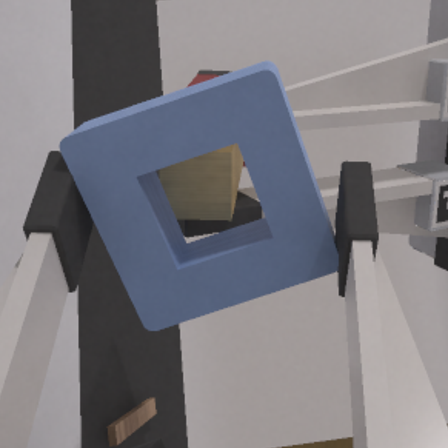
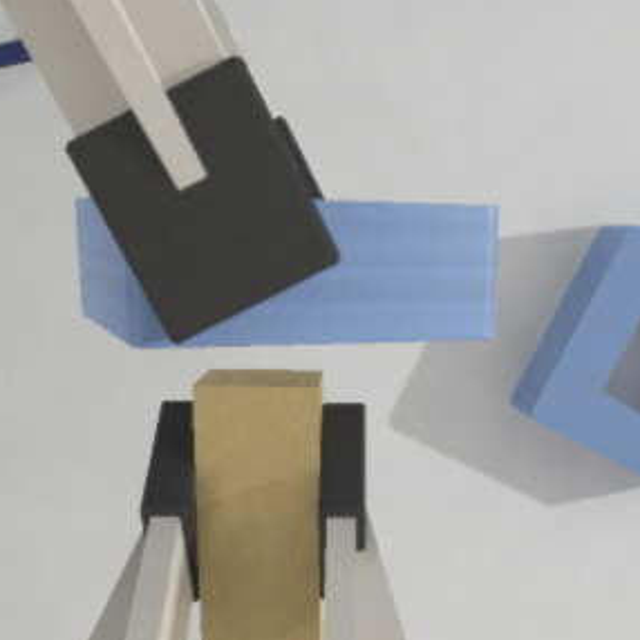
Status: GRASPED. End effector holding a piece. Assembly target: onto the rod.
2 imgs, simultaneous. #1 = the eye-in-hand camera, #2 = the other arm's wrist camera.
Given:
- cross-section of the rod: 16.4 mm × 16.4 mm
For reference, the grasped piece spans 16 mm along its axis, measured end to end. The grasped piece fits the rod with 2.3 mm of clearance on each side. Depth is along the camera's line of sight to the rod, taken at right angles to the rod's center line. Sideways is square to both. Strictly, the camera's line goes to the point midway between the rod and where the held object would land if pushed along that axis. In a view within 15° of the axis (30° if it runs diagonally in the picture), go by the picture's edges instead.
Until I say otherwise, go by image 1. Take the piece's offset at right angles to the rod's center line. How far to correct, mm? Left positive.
4 mm
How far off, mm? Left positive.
-4 mm
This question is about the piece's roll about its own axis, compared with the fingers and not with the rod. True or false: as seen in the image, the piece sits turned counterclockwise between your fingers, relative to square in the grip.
True
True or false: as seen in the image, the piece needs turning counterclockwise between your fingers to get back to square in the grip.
False
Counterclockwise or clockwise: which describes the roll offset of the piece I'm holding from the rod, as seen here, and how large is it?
Counterclockwise, 21°.
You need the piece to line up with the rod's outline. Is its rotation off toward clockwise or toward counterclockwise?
It's off toward counterclockwise.
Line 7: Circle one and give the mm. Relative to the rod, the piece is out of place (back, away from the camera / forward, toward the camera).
Forward, toward the camera, 4 mm
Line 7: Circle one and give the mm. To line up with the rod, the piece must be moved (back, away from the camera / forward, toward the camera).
Back, away from the camera, 4 mm
